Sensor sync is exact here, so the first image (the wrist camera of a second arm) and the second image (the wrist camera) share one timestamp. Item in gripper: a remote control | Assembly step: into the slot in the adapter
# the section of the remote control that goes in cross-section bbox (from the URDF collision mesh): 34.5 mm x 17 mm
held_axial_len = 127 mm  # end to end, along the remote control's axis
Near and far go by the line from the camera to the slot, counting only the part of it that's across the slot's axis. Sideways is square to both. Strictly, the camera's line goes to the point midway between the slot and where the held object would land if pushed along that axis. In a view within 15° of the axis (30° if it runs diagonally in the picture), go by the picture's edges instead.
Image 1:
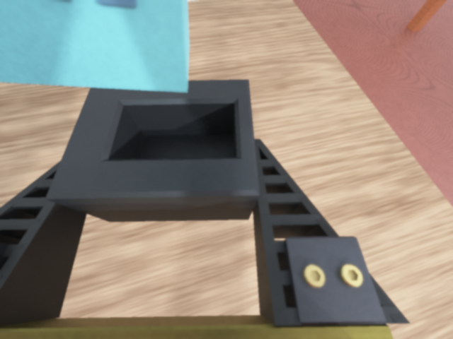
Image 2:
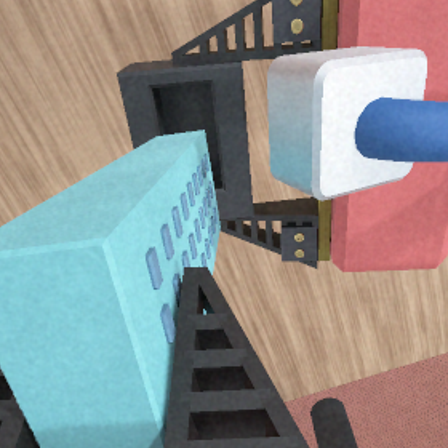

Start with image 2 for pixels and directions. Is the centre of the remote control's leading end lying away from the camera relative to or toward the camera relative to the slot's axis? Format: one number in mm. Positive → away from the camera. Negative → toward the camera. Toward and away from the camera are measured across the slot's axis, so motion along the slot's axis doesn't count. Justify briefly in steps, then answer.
Image 2: tip at (190, 183), slot at (189, 142)
Image 1: tip at (109, 62), slot at (175, 126)
Let g be the gap along the axis, d the offset away from image 2's camera, and s the offset to the right in image 2
s ≈ 3.5 mm
In image 2 it looks 13.4 mm out along the axis: 0.25 g + 0.97 d - 0.04 s = 13.4
In image 1 it looks 17.3 mm out along the axis: 0.65 g + 0.52 d - 0.55 s = 17.3
Solving: g = 23.2 mm, d = 8.0 mm
So: 8.0
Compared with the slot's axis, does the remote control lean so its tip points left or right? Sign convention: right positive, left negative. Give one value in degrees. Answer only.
4
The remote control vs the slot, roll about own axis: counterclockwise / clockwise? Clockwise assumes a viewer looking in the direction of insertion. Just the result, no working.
counterclockwise
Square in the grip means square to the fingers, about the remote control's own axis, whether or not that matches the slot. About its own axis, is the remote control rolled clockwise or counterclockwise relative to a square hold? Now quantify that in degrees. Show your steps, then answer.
Across its tip, its midline runs from (169, 186) to (211, 180)
Square in the fingers, that would run from (169, 184) to (211, 182)
So it's rolled about 5° counterclockwise
So: 5 degrees counterclockwise
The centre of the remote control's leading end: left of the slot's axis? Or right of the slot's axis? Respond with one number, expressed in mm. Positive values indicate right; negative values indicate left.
3.5
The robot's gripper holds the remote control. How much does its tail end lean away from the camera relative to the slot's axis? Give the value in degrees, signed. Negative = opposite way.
-7
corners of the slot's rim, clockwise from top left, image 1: (121, 102), (234, 100), (237, 155), (105, 157)
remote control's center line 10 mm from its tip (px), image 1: (86, 9)
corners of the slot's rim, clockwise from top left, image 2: (151, 89), (210, 83), (222, 189), (171, 193)
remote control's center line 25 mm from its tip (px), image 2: (182, 198)
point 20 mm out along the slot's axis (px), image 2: (186, 156)
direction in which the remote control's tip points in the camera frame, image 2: [-0.02, -0.49, 0.87]
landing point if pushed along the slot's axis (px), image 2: (193, 165)
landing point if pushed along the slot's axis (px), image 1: (147, 128)
